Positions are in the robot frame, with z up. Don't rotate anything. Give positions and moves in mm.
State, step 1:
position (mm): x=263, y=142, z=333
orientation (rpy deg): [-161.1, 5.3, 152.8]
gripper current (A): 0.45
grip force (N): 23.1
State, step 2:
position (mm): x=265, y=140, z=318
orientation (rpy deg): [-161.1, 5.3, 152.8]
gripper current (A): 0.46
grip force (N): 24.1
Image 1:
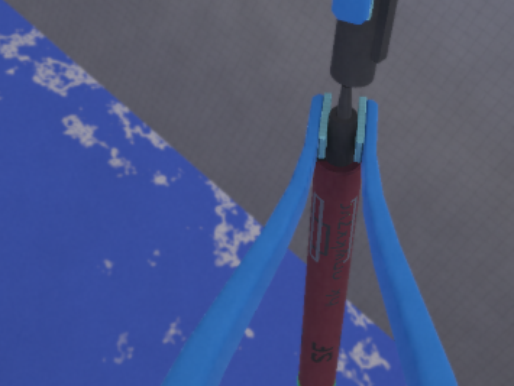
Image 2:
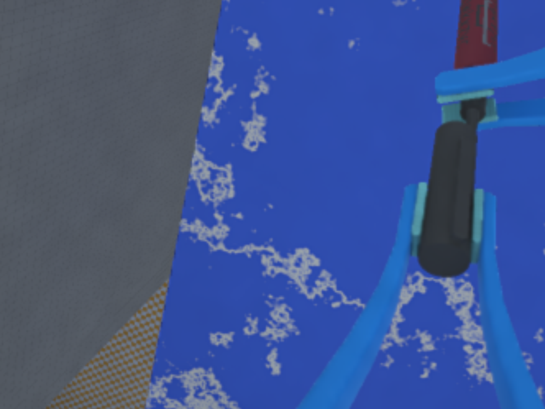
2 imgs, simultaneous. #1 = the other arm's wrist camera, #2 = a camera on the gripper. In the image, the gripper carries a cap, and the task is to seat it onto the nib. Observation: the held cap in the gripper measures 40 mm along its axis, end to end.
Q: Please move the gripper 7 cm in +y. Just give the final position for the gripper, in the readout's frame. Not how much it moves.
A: x=265, y=210, z=318

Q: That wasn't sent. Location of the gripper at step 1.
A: x=263, y=142, z=333
